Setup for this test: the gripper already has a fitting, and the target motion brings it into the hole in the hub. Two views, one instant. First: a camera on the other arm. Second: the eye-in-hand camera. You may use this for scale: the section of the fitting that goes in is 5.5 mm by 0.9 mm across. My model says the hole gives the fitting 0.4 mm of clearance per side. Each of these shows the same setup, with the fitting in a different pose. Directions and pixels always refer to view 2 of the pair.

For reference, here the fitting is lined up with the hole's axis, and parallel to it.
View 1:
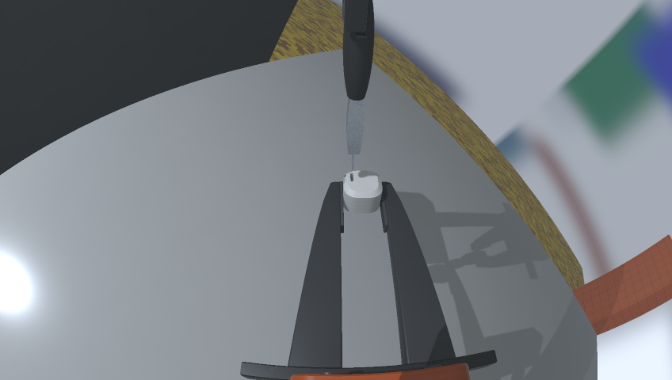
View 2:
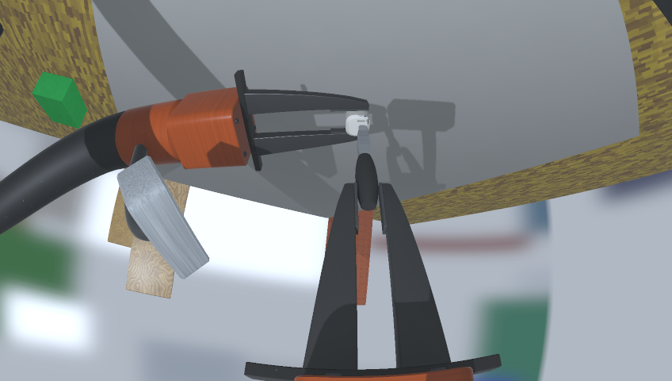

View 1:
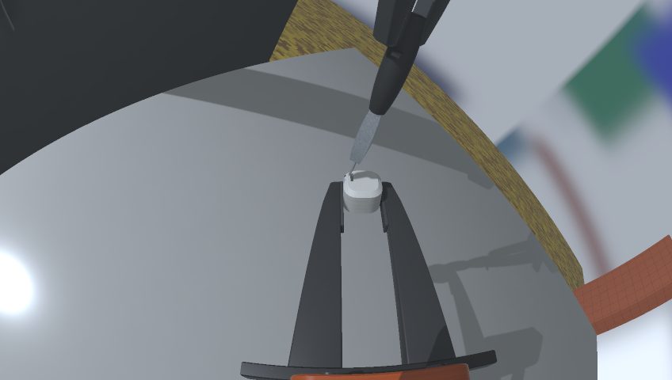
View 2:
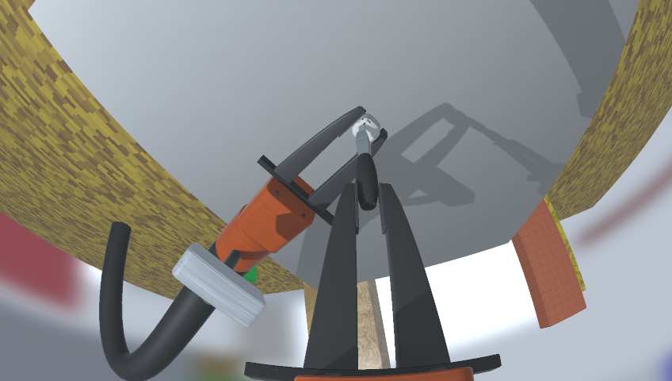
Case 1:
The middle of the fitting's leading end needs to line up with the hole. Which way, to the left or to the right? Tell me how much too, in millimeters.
right, 1.0 mm
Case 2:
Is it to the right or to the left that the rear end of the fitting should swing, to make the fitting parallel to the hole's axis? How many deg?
left, 12°
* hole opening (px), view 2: (362, 125)
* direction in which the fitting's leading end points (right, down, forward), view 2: [0.03, -0.70, 0.72]
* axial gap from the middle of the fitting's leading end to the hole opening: 2.1 mm

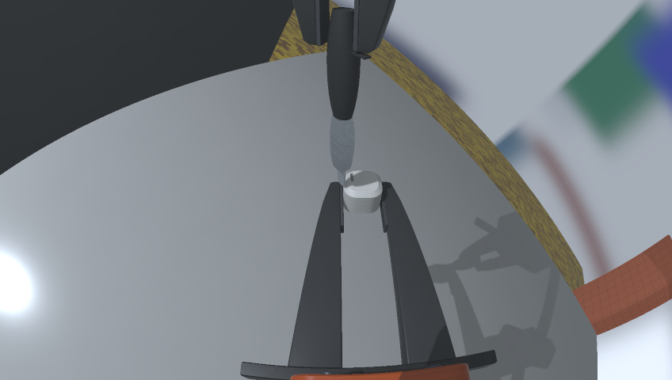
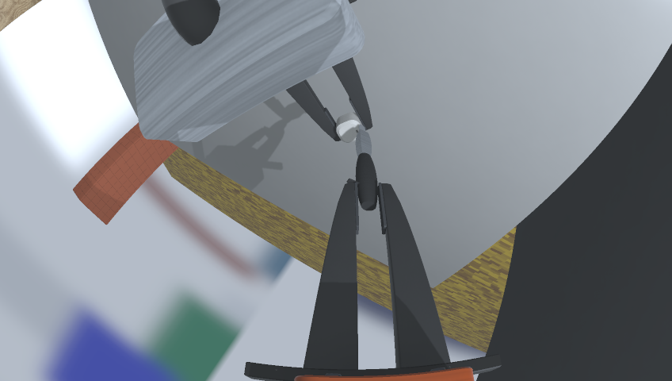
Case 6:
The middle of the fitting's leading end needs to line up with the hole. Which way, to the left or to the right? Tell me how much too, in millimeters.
left, 3.6 mm
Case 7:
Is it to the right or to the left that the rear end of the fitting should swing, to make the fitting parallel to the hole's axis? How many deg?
0°
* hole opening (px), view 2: (357, 132)
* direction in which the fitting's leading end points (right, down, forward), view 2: [0.03, -0.70, 0.72]
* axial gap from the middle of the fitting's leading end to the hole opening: 0.1 mm

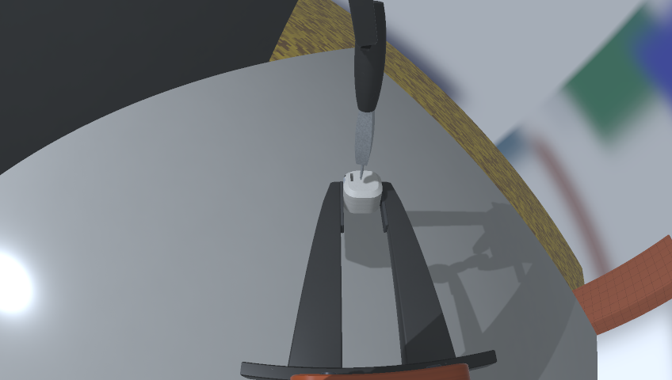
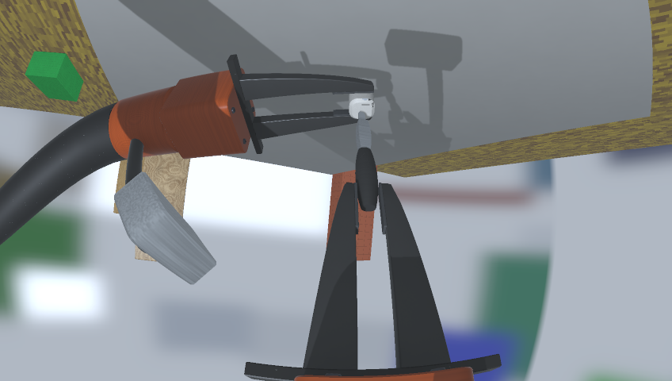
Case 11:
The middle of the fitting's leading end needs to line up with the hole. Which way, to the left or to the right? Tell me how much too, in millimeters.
right, 3.9 mm
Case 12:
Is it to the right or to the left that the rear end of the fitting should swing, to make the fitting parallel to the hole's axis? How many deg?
left, 1°
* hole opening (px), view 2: (365, 104)
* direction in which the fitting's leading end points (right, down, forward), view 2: [0.01, -0.81, 0.59]
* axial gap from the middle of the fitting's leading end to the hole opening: 2.8 mm
